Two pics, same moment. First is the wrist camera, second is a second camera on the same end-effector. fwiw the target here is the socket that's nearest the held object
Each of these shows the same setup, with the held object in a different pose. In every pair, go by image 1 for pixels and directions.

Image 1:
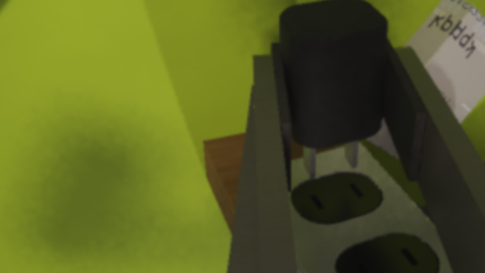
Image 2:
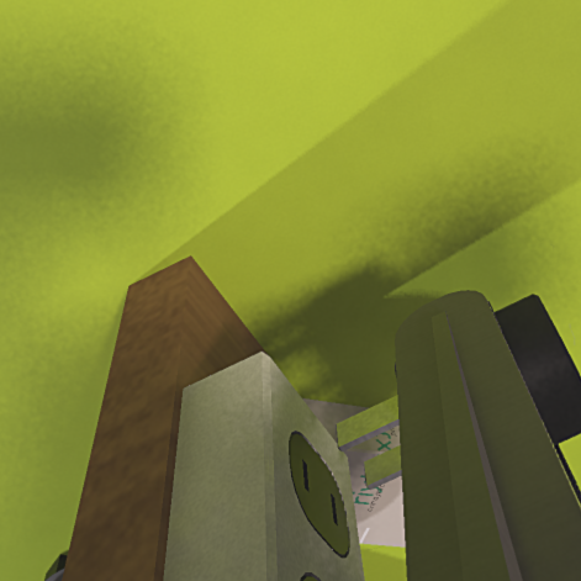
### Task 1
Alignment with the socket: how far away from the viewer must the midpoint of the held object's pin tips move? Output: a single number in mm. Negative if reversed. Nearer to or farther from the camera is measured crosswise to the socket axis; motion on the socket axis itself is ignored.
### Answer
-3.7
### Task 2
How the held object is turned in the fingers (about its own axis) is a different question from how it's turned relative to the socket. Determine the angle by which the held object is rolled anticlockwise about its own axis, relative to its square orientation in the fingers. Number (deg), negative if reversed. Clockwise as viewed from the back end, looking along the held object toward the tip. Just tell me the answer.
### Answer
+13
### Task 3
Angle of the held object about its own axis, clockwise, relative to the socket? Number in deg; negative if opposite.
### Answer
+5

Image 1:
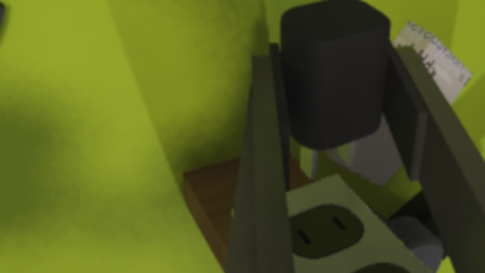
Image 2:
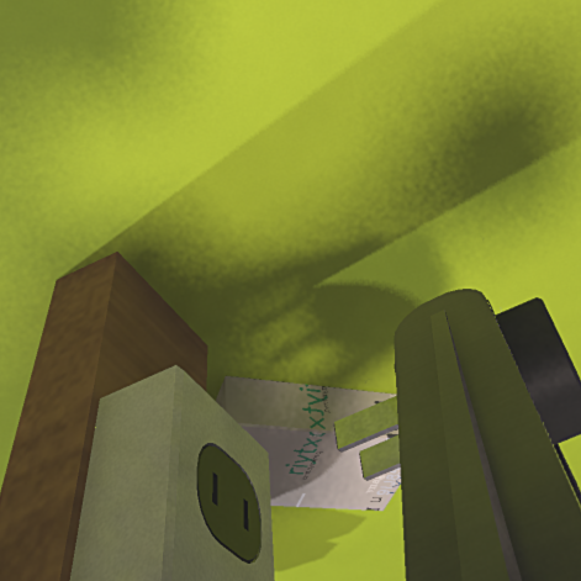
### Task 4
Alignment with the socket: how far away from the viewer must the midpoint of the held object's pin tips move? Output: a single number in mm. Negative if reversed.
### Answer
0.0
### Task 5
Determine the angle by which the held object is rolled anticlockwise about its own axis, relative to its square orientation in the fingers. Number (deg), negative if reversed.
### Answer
+24
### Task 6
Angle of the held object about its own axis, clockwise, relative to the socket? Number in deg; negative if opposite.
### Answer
0

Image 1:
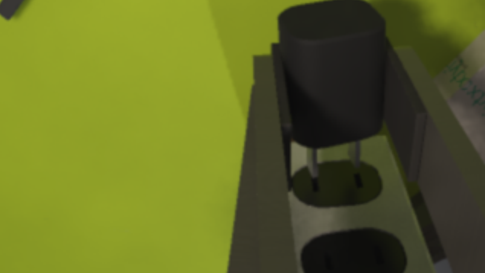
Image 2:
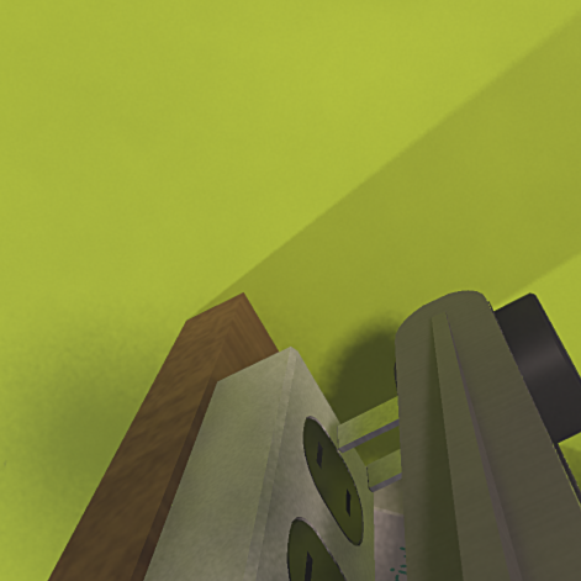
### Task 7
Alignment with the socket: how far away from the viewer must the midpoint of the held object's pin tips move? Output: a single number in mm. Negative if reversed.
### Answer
-1.5
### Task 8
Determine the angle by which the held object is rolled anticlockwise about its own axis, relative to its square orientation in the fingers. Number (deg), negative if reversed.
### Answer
+10
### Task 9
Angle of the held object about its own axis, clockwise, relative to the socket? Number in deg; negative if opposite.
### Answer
-10

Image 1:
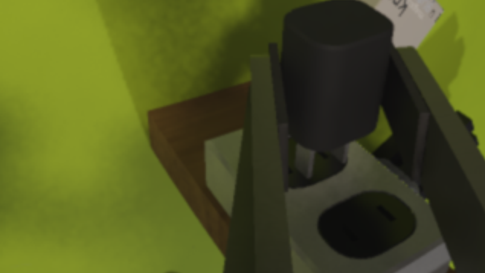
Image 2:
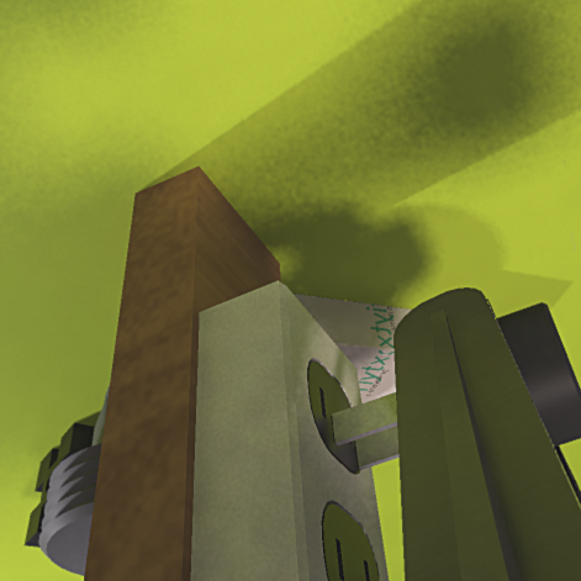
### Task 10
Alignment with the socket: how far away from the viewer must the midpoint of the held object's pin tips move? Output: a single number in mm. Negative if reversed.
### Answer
+2.2
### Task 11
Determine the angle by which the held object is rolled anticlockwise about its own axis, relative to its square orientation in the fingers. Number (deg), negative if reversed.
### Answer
+29
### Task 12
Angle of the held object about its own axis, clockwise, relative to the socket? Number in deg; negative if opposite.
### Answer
0

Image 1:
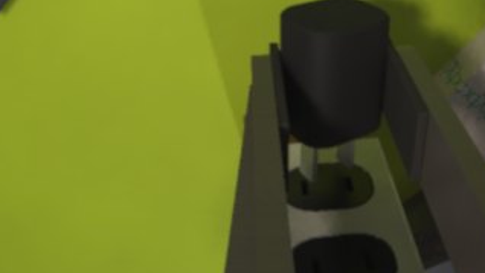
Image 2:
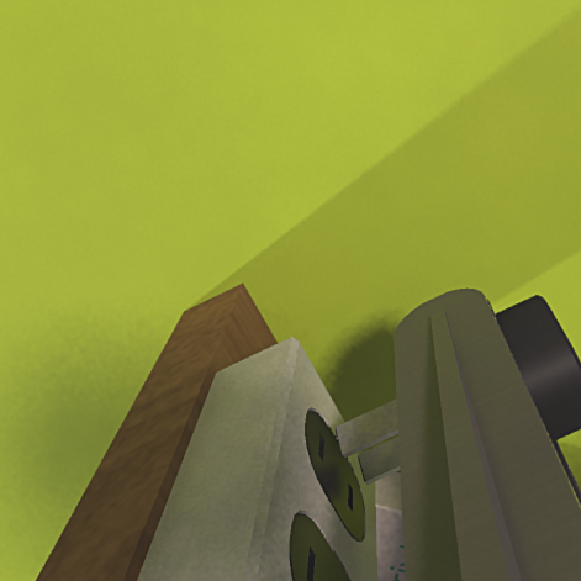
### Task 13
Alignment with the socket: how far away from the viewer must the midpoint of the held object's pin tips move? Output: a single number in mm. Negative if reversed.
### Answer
-3.3
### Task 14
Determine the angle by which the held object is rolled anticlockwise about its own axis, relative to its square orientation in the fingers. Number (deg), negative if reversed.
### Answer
+27
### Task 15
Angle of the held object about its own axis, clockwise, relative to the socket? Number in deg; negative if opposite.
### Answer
-27

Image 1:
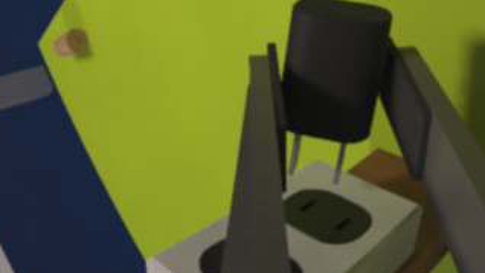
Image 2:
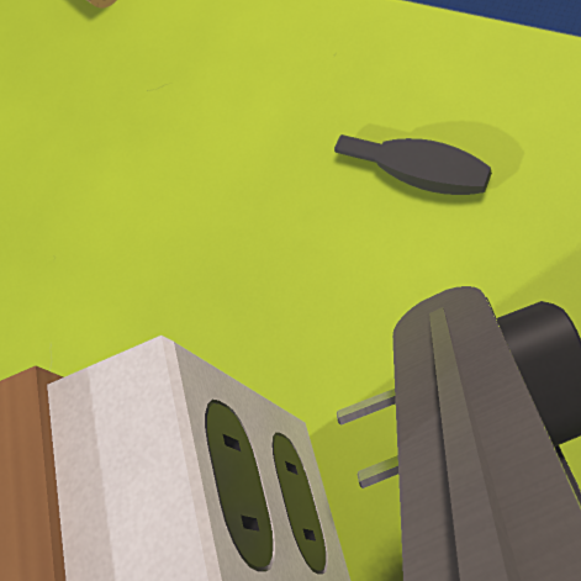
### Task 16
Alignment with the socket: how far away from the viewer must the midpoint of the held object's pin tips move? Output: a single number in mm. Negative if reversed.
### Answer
-3.0
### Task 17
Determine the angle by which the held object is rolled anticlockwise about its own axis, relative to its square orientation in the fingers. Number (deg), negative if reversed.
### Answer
-16
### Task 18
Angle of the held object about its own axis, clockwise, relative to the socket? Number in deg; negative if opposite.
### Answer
-28
